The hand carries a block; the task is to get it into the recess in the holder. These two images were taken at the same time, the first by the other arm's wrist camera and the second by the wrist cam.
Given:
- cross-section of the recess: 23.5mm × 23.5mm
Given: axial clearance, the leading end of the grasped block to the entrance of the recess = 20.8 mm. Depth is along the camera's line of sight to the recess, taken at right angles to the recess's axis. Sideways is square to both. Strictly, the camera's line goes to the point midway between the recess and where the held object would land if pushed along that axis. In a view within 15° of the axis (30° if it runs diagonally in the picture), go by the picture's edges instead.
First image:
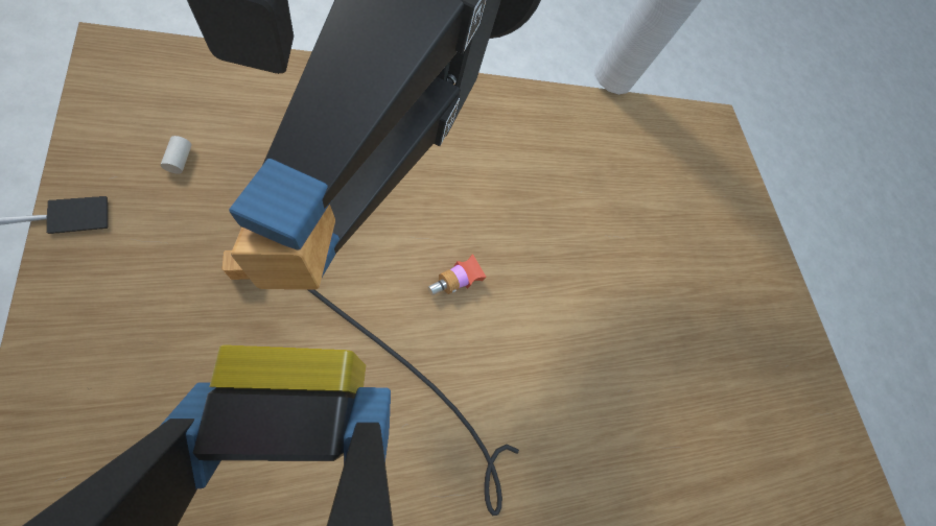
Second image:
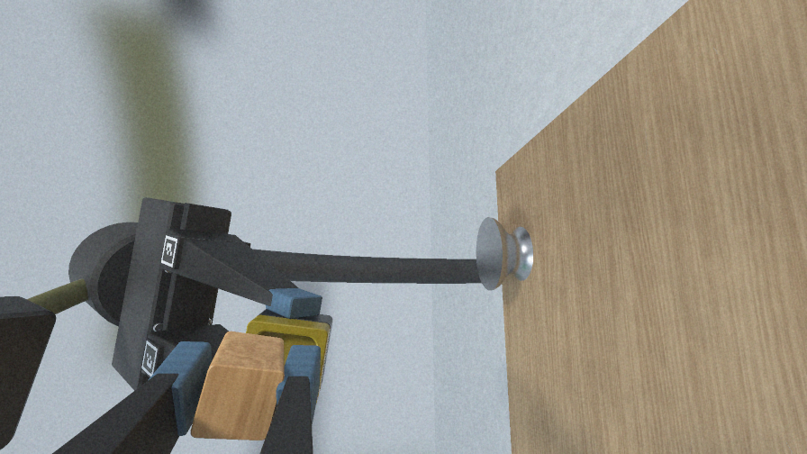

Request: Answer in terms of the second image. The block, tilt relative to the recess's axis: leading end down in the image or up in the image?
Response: up
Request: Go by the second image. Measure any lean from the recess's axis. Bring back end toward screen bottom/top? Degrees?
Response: Toward screen top, 2.3°
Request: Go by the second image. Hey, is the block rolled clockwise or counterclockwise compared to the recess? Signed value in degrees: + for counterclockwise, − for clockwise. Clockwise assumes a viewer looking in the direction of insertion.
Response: -5.6
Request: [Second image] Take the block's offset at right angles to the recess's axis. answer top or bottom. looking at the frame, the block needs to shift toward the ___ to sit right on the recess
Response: bottom
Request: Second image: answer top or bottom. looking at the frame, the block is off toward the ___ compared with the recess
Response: top
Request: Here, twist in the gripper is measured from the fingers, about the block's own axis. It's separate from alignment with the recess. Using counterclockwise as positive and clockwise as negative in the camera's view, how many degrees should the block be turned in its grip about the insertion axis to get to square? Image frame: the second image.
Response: +10.8°
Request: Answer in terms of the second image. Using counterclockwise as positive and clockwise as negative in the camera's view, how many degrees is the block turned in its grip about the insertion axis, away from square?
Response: -10.8°
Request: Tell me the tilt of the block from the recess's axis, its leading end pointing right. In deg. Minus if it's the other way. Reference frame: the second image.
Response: -13.0
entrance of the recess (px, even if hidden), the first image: (302, 356)
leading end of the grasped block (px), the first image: (277, 273)
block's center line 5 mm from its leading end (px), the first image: (282, 257)
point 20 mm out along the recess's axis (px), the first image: (315, 285)
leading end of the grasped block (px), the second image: (248, 361)
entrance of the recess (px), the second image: (282, 365)
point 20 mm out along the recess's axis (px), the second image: (267, 389)
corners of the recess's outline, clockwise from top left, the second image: (255, 330), (318, 338), (307, 398), (245, 392)
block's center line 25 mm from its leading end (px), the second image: (239, 402)
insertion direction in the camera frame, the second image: [-0.12, 0.01, 0.99]
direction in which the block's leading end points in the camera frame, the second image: [-0.34, -0.03, 0.94]
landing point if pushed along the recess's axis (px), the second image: (267, 341)
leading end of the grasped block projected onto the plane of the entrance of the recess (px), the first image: (261, 350)
